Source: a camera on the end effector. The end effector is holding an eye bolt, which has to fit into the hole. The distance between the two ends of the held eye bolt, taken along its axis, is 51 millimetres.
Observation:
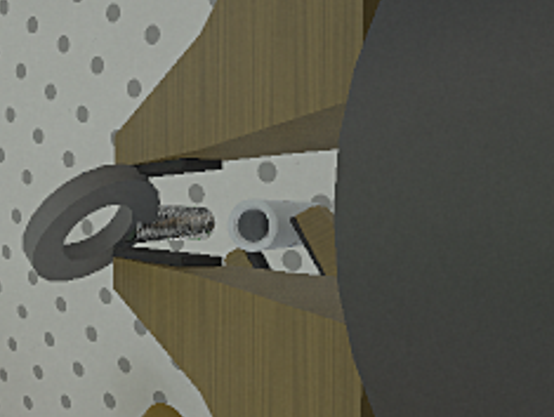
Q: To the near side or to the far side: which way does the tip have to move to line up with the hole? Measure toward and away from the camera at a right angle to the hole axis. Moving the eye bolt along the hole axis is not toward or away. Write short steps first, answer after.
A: Tip at x=202, y=223, hole at x=251, y=225
Gap along the axis ≈ 26.5 mm
Pushed straight in, it lands at x=247, y=221
Its miss has a component of 4.3 px to the far side
Scale that way ≈ 3.47 px/mm
Offset = 4.3 / 3.47 = 1.2 mm
Answer: Near side

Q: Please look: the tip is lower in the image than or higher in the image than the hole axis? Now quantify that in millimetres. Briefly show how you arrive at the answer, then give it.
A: Tip at x=202, y=223, hole at x=251, y=225
Gap along the axis ≈ 26.5 mm
Pushed straight in, it lands at x=247, y=221
Its miss has a component of 3.6 px toward the top of the picture
Scale that way ≈ 3.69 px/mm
Offset = 3.6 / 3.69 = 1.0 mm
Answer: 1.0 mm higher

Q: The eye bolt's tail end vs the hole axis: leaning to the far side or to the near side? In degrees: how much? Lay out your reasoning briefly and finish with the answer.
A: If it were straight, the eye bolt would be seen about 27° from end-on
It's seen about 37° from end-on
Its tail end leans 37 - 27 = 10° to the far side, so its tip points to the near side
Answer: 10° to the far side
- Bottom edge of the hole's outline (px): x=252, y=242
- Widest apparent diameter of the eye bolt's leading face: 32 px
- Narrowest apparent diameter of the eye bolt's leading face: 26 px
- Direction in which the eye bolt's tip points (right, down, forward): [0.71, -0.01, 0.71]
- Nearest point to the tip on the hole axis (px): x=207, y=227
